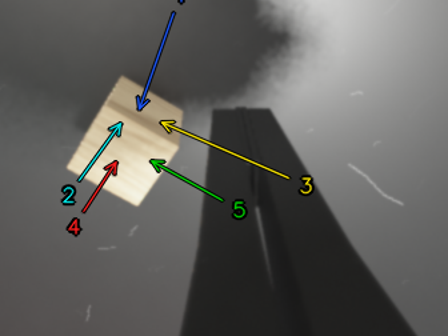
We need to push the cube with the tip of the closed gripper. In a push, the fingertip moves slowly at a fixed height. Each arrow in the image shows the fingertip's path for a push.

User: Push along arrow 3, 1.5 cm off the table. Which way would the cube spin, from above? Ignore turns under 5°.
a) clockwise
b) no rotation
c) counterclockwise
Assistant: c
